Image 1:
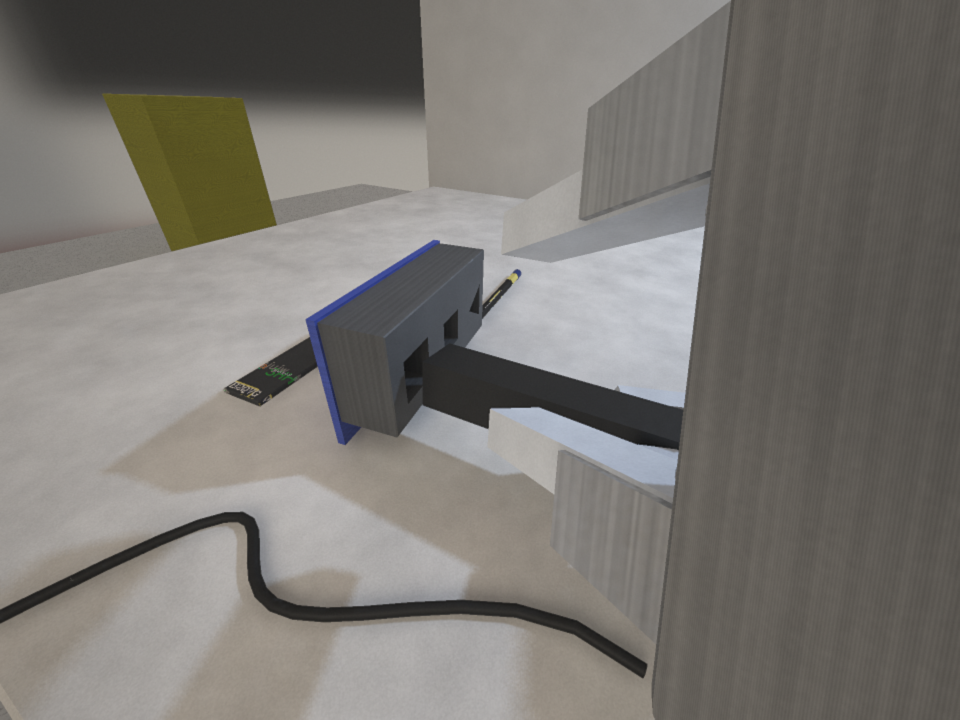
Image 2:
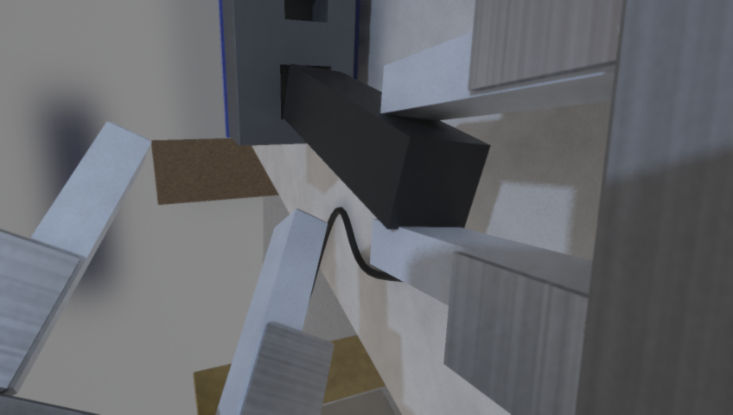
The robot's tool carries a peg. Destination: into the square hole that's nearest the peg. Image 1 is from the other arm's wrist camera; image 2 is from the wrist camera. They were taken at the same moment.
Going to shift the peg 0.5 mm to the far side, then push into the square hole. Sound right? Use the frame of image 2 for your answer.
No. Swing the peg's back end 7° toward the top of the picture, pivoting on its tip. Turn it 7° counterclockwise, as seen from its back end. Then make that move, and guide it straight in.
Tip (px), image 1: (436, 373)
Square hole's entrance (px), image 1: (418, 370)
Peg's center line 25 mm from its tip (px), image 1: (481, 388)
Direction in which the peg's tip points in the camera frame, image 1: [-0.89, -0.27, 0.36]
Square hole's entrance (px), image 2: (306, 92)
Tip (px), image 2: (311, 94)
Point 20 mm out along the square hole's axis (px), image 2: (319, 96)
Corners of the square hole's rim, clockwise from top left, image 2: (280, 64), (331, 66), (330, 119), (281, 119)
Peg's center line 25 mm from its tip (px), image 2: (329, 107)
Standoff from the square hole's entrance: 10.1 mm
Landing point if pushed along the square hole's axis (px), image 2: (305, 92)
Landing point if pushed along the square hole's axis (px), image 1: (417, 369)
